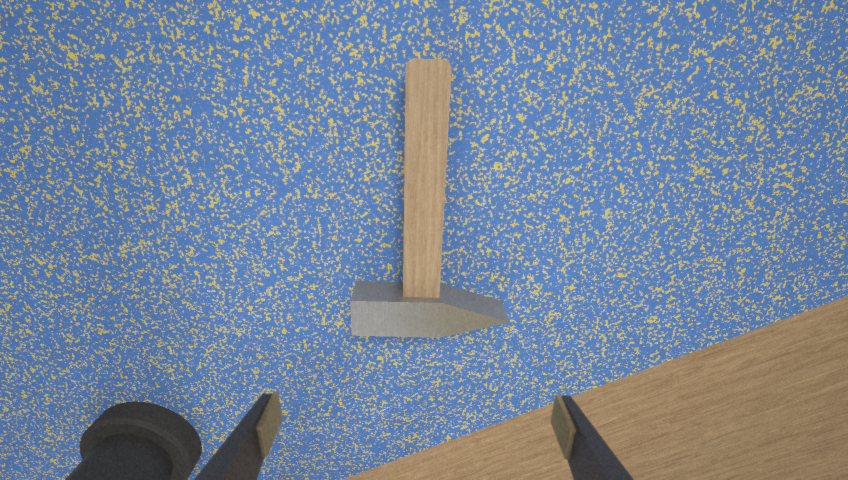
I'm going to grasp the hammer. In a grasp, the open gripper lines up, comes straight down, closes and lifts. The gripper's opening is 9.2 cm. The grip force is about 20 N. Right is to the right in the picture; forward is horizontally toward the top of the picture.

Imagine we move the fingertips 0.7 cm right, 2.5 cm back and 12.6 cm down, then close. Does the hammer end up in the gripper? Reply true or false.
false

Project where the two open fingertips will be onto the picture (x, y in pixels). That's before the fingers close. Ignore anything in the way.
(360, 287) and (499, 288)

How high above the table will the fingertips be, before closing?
2.5 cm

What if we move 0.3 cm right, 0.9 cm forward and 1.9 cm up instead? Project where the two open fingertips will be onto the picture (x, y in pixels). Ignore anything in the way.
(266, 430) and (587, 432)

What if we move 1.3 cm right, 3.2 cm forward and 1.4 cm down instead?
(319, 300) and (590, 303)
